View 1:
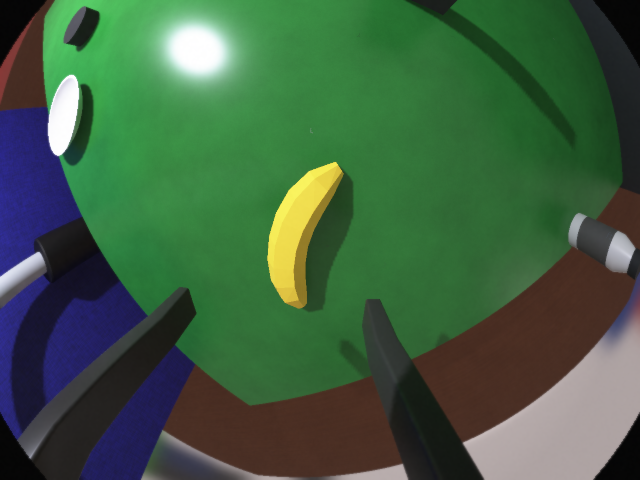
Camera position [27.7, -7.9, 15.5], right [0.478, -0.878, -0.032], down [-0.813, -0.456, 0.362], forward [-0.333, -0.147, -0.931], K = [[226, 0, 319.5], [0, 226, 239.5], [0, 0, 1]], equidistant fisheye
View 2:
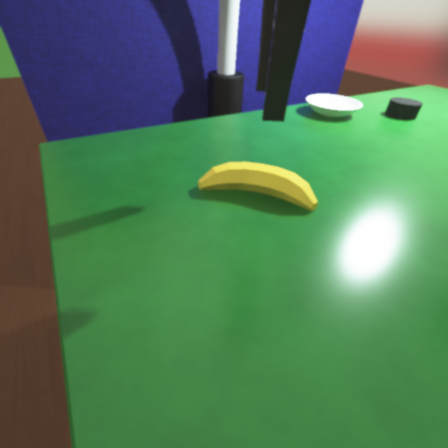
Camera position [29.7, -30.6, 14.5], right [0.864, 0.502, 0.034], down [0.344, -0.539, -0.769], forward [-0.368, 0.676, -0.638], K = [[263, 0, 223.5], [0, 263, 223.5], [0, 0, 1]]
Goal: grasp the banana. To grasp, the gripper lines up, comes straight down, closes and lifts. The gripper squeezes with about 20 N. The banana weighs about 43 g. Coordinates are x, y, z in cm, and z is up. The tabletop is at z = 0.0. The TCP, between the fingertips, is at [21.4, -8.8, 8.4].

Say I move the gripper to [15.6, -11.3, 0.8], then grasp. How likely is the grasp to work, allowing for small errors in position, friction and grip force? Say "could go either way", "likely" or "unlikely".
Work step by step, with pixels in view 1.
Open fingertips: [249, 309] and [337, 313]
Their height above the table: 0.8 cm
Way in: clear.
The fingers overlap it by 0.2 cm from their tips.
They meet a corner or a slope.
That's too steep for friction to hold.
Answer: unlikely
